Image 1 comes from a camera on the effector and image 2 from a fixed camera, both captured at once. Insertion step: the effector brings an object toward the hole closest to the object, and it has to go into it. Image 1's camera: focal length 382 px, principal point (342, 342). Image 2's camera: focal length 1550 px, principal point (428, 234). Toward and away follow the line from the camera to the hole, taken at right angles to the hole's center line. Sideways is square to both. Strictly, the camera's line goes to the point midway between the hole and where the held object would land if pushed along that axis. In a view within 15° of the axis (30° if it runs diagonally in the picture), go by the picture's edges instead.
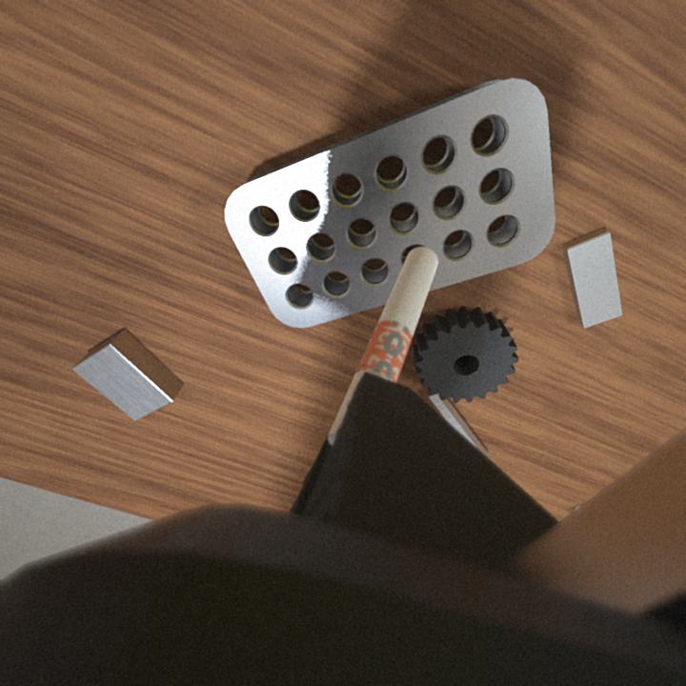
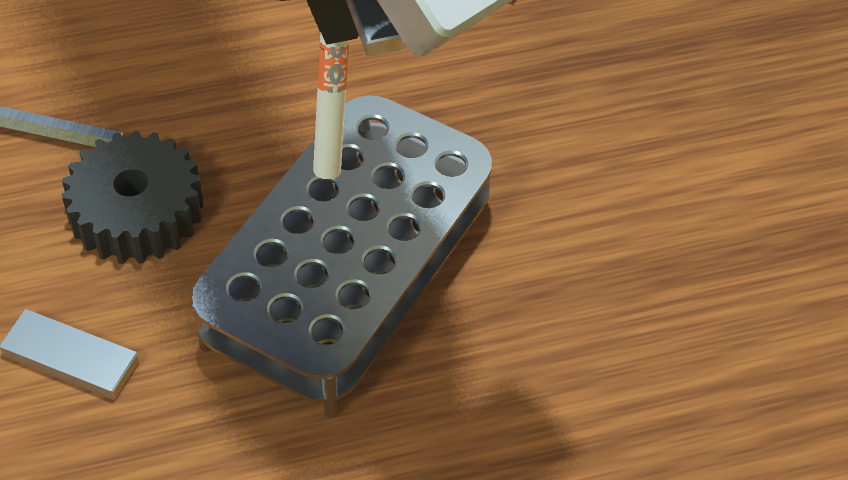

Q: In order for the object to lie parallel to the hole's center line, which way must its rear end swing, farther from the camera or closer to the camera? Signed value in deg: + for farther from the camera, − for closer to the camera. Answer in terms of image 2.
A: -24.2
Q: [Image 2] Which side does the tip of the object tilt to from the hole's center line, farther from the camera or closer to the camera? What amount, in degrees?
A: closer, 24.2°
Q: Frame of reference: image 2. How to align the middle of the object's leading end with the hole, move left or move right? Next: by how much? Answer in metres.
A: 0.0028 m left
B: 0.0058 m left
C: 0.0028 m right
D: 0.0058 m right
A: C
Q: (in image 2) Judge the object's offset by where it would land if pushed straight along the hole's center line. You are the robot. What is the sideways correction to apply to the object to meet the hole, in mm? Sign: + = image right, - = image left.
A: +2.8 mm
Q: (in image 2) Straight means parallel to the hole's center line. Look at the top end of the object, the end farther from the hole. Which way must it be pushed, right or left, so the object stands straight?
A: Left
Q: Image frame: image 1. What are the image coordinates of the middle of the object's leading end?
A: (423, 258)
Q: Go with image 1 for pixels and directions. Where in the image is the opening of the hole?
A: (404, 218)
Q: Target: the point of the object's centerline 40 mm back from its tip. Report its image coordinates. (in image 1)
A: (383, 359)
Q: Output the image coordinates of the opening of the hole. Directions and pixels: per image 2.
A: (338, 239)
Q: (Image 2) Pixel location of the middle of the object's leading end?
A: (326, 173)
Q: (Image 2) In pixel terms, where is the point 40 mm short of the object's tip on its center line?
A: (333, 62)
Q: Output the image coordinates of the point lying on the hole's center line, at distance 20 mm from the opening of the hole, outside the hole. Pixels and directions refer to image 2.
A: (336, 205)
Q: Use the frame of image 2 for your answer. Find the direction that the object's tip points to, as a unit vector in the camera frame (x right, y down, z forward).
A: [-0.08, 0.87, 0.48]
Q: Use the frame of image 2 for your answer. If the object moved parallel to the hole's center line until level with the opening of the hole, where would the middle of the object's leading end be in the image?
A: (330, 241)
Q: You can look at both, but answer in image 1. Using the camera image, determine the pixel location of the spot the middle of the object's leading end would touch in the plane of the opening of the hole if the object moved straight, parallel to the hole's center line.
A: (410, 222)
